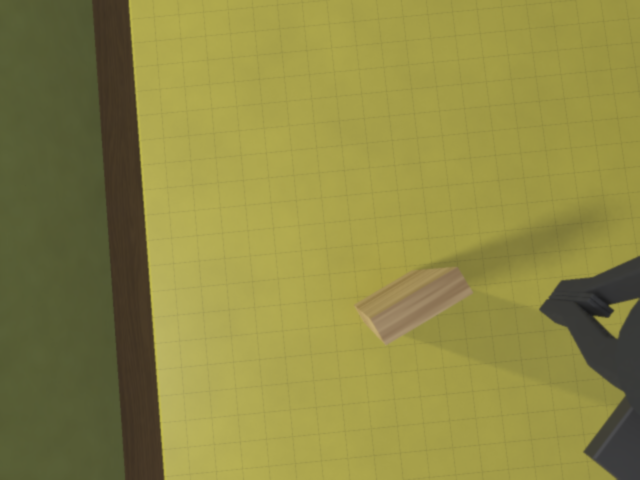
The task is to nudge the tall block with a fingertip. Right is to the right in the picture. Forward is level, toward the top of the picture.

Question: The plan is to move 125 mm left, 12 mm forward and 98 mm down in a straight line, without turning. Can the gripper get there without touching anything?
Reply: No
